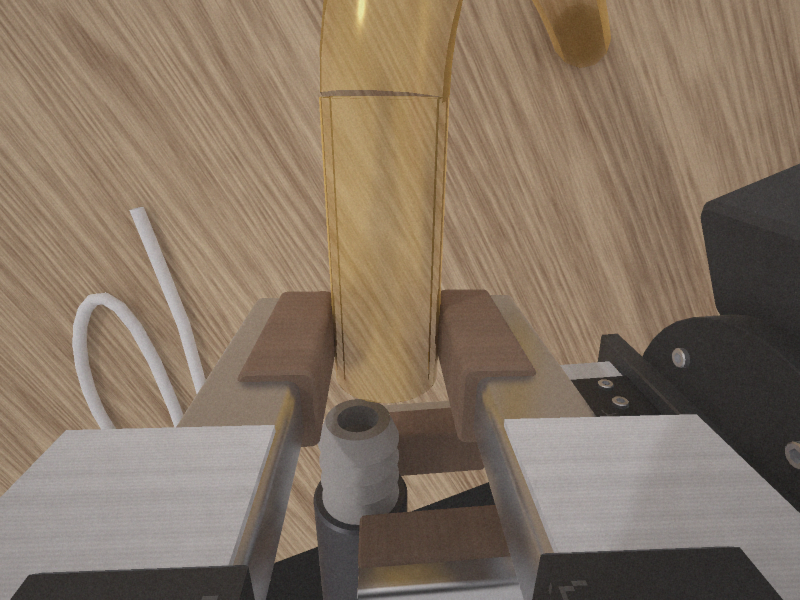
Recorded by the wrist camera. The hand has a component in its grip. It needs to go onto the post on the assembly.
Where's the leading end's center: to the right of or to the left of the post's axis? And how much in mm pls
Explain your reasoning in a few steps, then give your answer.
Leading end at [386, 373], post at [357, 418]
Gap along the axis ≈ 8.8 mm
Pushed straight on, it lands at [387, 408]
Its miss has a component of 29.3 px to the right
Scale that way ≈ 4.71 px/mm
Offset = 29.3 / 4.71 = 6.2 mm
Answer: 6.2 mm right
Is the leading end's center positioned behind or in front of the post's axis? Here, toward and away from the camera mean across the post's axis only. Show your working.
Leading end at [386, 373], post at [357, 418]
Gap along the axis ≈ 8.8 mm
Pushed straight on, it lands at [387, 408]
Its miss has a component of 9.0 px away from the viewer
Scale that way ≈ 2.96 px/mm
Offset = 9.0 / 2.96 = 3.0 mm
Answer: Behind
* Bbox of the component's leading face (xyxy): [336, 348, 436, 404]
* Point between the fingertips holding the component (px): [386, 319]
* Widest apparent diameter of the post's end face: 65 px
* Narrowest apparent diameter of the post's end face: 41 px
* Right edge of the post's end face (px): [390, 417]
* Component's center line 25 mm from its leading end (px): [385, 259]
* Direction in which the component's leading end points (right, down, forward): [0.00, 0.92, 0.40]
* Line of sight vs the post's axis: 52 degrees
